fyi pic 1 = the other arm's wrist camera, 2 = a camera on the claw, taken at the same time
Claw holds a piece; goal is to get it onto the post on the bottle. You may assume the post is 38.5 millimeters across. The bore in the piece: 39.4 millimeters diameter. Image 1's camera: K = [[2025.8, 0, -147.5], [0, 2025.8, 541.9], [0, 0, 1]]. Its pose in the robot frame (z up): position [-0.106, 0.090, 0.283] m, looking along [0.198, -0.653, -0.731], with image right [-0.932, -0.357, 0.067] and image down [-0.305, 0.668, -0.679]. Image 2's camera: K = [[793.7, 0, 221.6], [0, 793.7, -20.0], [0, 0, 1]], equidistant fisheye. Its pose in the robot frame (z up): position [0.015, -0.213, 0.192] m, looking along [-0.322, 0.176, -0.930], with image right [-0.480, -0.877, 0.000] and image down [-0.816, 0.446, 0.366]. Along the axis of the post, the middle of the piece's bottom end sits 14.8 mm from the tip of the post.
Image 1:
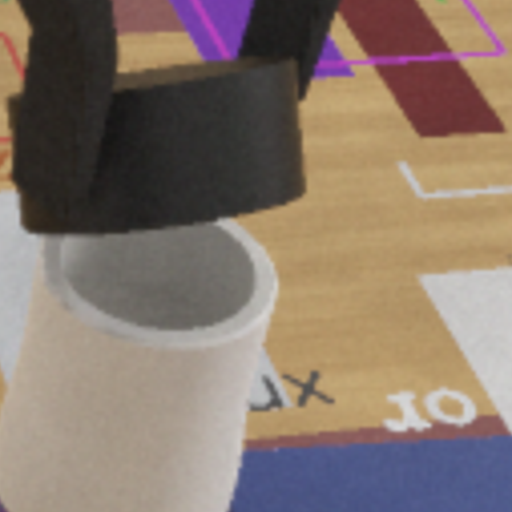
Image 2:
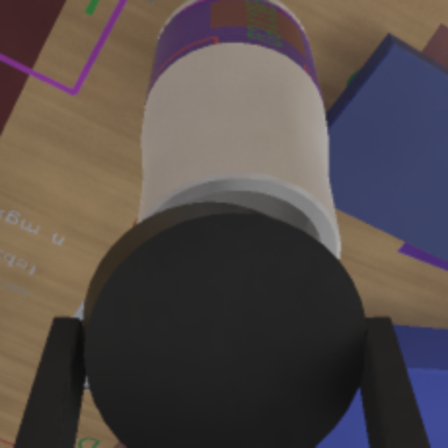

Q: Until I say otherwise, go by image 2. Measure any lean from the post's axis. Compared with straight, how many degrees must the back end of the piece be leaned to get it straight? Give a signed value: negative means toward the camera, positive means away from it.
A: +33°
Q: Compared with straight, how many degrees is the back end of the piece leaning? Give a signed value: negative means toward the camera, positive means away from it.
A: -33°
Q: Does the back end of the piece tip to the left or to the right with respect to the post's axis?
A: right
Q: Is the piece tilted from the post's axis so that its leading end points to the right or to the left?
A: left
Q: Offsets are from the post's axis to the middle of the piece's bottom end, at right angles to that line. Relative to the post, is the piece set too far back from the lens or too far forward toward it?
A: Too far back from the lens, 2.3 mm.
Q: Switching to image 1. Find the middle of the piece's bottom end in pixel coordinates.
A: [162, 210]
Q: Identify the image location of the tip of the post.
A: [158, 265]
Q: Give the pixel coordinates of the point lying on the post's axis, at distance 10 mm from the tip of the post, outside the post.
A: [169, 215]
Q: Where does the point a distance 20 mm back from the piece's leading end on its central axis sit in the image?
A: [148, 77]
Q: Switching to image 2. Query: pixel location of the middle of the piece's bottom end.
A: [208, 323]
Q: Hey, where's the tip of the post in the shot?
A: [237, 257]
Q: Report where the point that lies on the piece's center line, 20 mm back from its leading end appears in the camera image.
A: [230, 353]
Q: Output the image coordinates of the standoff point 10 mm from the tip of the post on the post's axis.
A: [238, 294]
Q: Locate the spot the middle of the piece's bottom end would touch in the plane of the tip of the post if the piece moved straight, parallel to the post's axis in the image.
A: [209, 267]
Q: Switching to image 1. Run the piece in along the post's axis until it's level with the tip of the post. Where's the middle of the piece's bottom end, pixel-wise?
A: [145, 285]
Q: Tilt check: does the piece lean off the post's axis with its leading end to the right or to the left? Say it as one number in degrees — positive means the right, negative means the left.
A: 19
